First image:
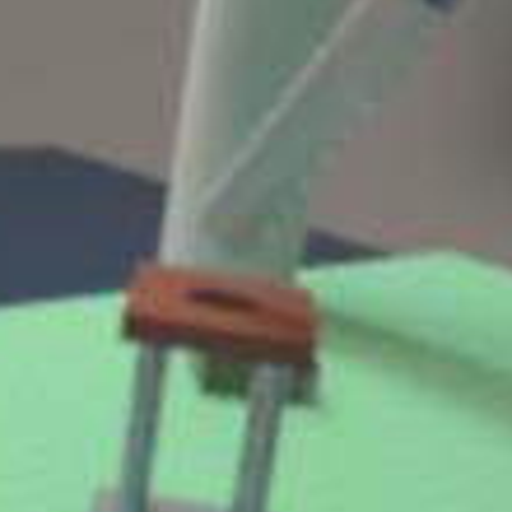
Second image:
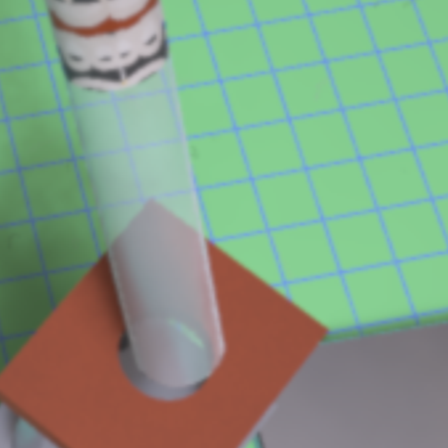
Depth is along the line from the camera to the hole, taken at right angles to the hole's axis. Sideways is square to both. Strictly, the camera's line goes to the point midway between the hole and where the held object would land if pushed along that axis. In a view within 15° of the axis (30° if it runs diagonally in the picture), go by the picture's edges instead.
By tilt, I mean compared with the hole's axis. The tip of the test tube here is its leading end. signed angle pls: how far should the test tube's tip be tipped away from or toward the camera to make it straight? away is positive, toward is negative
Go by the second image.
+13°
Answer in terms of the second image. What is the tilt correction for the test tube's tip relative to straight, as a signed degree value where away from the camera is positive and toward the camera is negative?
+13°
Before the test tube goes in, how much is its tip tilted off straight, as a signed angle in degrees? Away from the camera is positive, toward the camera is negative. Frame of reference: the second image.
-13°
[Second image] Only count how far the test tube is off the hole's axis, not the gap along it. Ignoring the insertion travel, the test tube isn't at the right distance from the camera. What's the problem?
It's too close to the camera.
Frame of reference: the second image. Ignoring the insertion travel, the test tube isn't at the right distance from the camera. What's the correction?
Move it farther from the camera.
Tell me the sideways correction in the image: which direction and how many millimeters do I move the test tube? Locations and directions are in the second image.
Left, 2 mm
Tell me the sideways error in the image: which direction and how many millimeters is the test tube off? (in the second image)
Right, 2 mm
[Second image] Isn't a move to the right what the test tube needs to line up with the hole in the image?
No
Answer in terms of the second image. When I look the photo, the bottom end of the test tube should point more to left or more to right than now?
left
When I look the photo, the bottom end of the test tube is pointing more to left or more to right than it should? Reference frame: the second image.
right
